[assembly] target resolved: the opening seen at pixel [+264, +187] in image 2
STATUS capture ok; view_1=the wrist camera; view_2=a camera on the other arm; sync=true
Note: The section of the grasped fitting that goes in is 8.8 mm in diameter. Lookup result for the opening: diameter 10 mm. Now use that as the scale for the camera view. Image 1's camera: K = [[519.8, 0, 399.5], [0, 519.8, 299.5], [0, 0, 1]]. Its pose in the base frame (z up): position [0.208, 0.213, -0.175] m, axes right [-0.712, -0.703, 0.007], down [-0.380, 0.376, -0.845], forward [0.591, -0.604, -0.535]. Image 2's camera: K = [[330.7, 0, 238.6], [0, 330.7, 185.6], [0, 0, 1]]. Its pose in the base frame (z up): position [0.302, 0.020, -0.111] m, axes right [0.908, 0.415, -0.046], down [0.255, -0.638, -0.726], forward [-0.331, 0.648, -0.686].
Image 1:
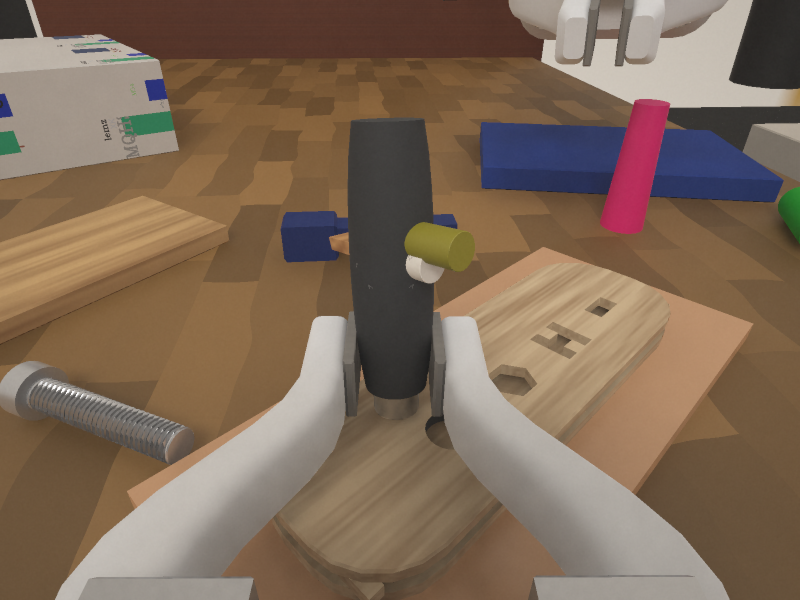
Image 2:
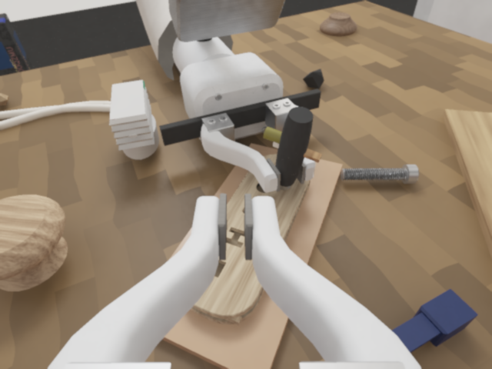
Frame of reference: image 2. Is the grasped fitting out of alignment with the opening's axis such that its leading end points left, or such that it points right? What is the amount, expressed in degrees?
6° left
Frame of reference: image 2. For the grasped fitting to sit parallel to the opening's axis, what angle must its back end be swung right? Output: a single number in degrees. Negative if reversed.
-6
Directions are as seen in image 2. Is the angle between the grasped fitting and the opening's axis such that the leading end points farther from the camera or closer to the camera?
farther
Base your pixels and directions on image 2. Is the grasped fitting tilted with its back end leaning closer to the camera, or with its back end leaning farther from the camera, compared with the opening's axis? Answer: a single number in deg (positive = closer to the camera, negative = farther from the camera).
9
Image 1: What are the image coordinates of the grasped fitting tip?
[396, 407]
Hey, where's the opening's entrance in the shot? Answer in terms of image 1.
[451, 429]
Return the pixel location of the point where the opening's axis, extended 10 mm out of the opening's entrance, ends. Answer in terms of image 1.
[454, 390]
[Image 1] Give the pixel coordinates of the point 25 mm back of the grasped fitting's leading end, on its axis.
[392, 288]
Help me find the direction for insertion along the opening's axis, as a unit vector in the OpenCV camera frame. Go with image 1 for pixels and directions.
[-0.01, 0.84, 0.53]
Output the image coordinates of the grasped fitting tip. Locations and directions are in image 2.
[283, 184]
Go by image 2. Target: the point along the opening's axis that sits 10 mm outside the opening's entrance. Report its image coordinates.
[264, 174]
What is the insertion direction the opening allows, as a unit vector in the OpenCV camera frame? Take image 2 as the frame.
[0.05, 0.73, 0.69]
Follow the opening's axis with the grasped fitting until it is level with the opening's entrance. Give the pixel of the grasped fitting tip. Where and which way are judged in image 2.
[283, 186]
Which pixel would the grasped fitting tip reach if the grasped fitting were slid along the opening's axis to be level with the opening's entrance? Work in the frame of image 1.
[396, 413]
